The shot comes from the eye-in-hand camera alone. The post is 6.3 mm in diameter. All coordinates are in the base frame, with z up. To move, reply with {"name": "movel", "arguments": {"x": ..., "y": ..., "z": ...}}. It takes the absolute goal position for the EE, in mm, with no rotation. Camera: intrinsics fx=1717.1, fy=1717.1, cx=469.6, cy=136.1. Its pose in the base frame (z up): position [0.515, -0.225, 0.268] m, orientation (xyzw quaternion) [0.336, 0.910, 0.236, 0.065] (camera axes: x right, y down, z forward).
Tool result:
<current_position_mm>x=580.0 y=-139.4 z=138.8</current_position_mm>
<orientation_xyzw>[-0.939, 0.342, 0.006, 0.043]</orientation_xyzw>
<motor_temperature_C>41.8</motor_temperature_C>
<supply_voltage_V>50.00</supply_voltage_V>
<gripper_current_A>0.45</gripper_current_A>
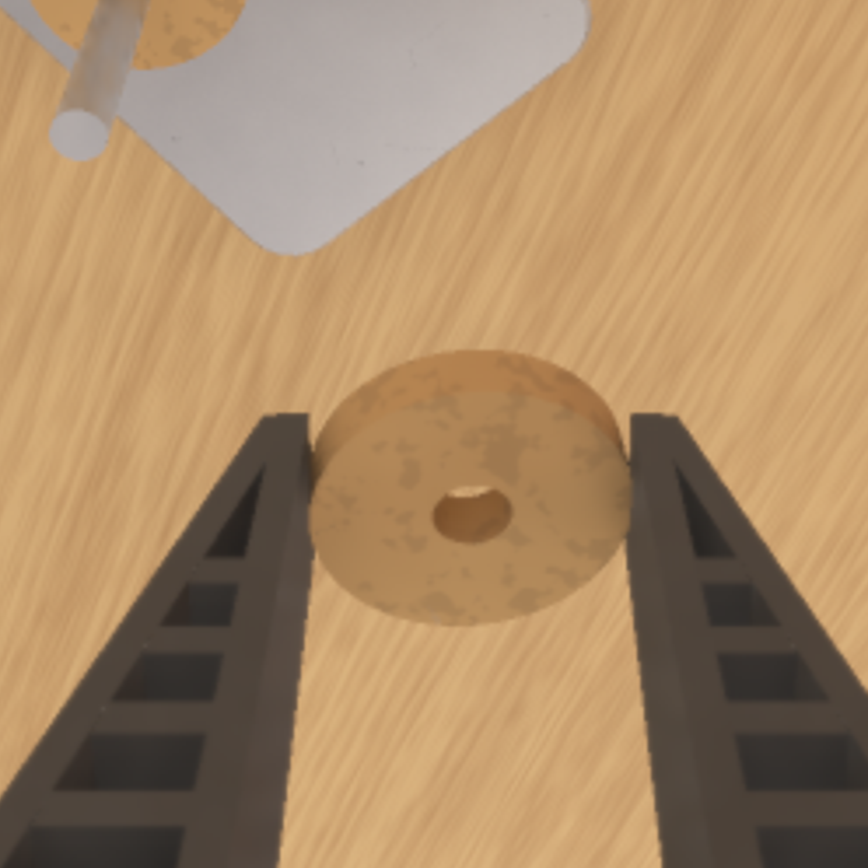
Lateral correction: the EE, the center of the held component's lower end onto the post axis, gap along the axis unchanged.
{"name": "movel", "arguments": {"x": 599.3, "y": -179.8, "z": 138.8}}

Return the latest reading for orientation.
[-0.939, 0.342, 0.006, 0.043]
